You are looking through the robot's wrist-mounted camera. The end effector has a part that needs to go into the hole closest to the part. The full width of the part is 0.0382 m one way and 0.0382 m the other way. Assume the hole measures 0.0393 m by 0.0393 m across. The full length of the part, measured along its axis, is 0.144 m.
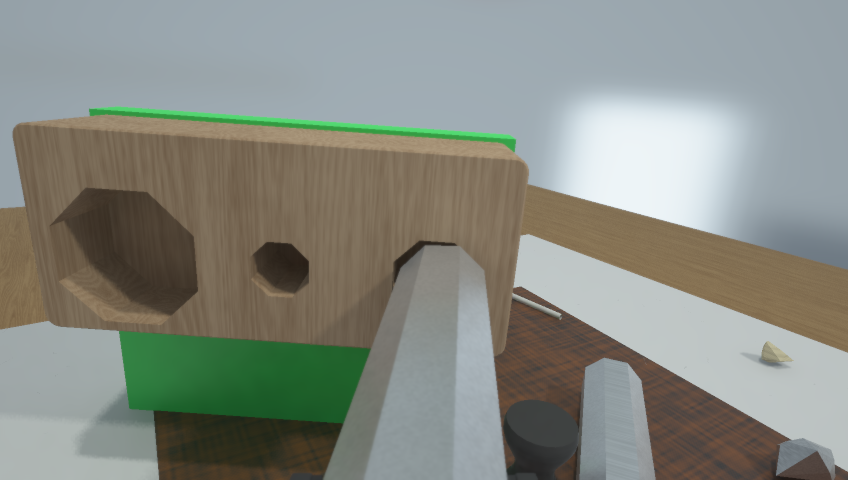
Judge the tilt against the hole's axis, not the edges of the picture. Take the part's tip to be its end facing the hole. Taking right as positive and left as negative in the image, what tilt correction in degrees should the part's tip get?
-3.8°

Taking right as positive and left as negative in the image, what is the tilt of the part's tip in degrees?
3.8°

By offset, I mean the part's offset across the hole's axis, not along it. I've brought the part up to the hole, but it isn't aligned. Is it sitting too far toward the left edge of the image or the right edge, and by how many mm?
The right edge, 4 mm

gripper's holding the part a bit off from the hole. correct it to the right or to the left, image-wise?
to the left

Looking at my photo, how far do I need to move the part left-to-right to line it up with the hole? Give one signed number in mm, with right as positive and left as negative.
-4 mm
